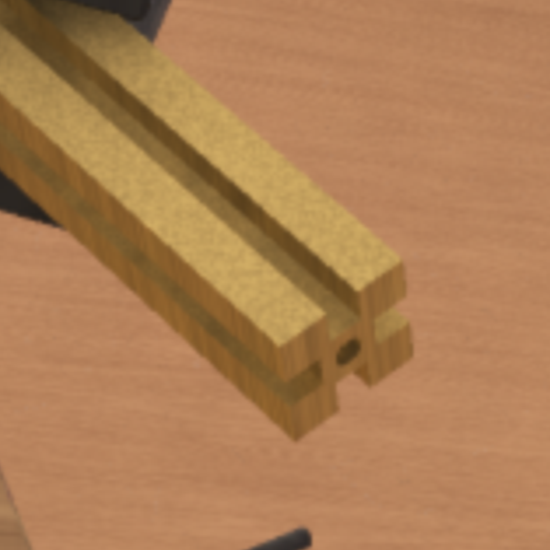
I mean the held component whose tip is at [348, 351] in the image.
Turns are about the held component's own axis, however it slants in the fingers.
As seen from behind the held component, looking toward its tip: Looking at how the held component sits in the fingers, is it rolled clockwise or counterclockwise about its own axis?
clockwise

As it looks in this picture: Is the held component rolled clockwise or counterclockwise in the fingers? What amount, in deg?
23.7 degrees counterclockwise
